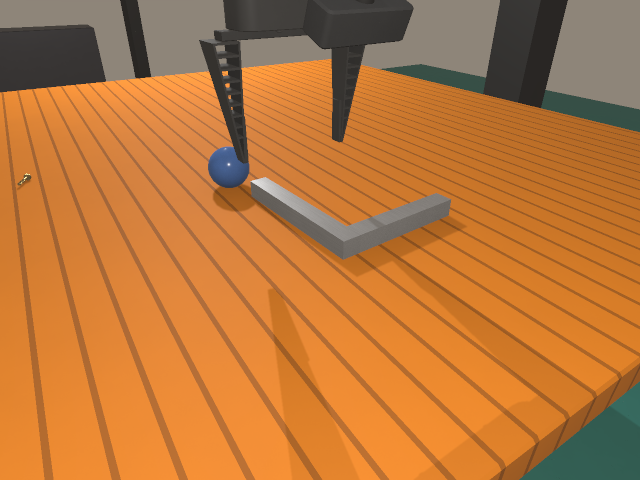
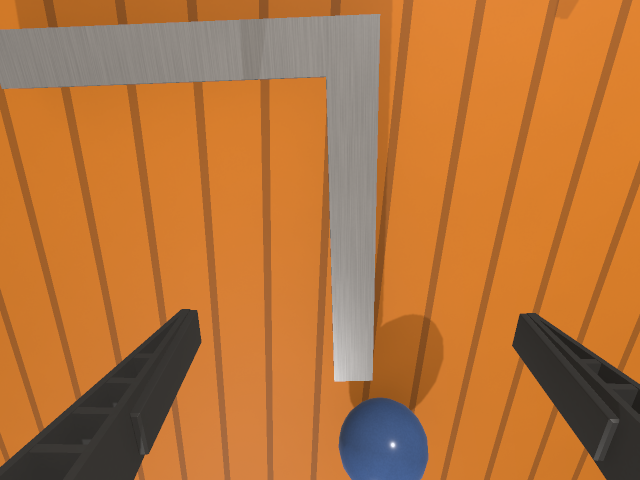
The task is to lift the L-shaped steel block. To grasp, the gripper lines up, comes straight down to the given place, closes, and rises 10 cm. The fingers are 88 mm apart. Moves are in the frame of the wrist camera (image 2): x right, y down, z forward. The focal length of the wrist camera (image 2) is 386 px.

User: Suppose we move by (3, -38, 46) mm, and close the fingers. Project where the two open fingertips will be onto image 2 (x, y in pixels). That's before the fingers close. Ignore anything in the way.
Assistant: (243, 205) and (463, 207)

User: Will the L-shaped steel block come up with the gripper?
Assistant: Yes.

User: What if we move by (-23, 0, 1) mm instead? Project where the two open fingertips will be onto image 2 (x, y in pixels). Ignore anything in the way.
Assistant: (121, 324) and (432, 328)

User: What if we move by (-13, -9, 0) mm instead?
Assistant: (152, 292) and (467, 295)

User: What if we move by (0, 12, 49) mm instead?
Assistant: (237, 329) and (453, 331)

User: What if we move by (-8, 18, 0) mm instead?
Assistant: (172, 389) and (486, 393)
